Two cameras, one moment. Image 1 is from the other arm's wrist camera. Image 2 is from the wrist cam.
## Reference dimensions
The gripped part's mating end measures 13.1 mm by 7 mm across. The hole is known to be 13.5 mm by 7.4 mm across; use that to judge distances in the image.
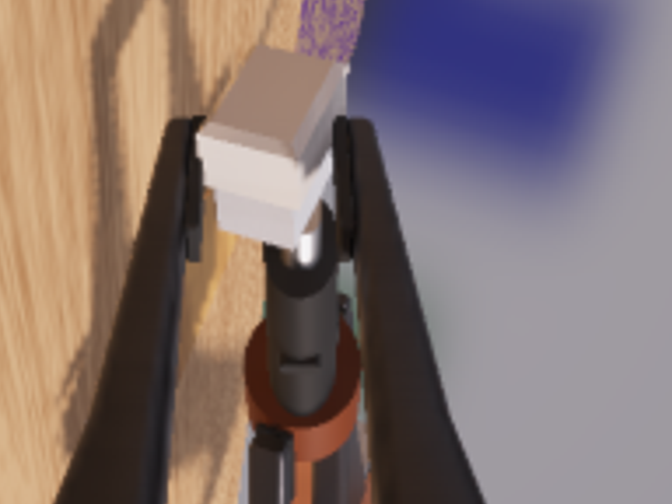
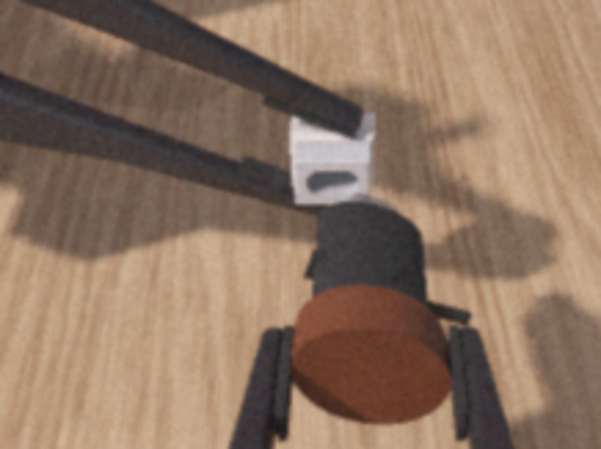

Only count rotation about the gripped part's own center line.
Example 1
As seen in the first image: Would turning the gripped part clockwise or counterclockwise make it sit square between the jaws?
Clockwise
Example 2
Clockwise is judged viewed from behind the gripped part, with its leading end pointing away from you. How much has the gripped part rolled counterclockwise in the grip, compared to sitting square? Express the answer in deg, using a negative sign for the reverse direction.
-19
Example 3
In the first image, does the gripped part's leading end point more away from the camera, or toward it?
Toward
